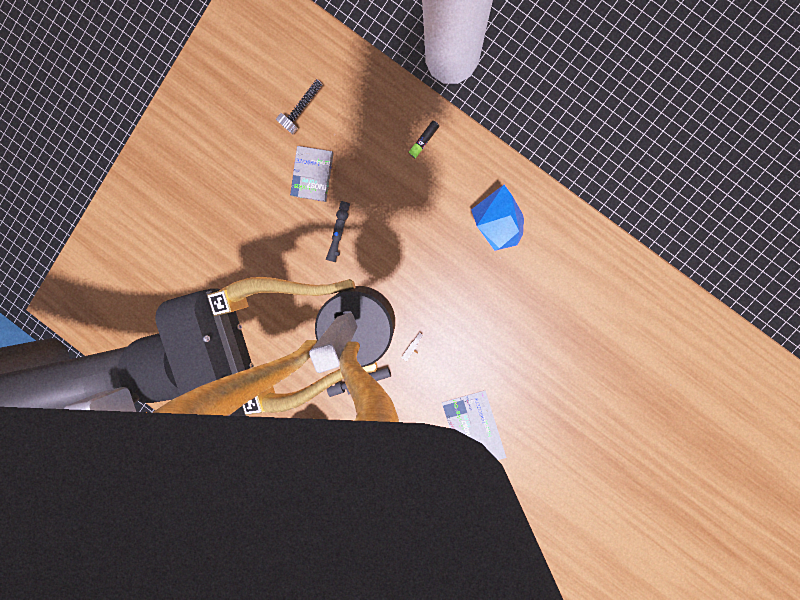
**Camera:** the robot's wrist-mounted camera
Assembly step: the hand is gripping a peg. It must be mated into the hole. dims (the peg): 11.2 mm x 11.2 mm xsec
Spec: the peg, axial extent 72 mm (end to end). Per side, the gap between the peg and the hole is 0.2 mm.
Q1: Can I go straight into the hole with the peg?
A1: No. Tilt the peg's rear end 3° left, pivoting on its leading end. Twist it 12° clockwise, as seen from its rear end. Shift the peg 4.4 mm left and 1.7 mm toward the bottom of the picture. Then push it straight in.
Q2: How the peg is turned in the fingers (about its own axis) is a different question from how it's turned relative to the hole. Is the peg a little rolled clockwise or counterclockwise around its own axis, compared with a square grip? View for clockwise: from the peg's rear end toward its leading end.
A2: counterclockwise
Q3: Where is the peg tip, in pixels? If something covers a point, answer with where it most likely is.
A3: [346, 322]
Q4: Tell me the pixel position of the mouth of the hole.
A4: [344, 320]
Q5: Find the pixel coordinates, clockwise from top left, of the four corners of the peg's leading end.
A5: [336, 317], [351, 312], [357, 327], [341, 333]
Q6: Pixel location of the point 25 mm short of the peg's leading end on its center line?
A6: [340, 332]
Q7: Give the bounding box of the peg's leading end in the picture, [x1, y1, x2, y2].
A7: [336, 312, 357, 333]
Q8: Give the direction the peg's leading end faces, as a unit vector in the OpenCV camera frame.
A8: [0.01, -0.16, 0.99]
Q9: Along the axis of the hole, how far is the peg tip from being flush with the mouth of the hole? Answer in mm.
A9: 13.9 mm
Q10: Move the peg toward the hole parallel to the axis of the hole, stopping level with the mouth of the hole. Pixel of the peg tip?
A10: [350, 318]
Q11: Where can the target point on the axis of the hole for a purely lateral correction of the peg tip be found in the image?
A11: [339, 325]
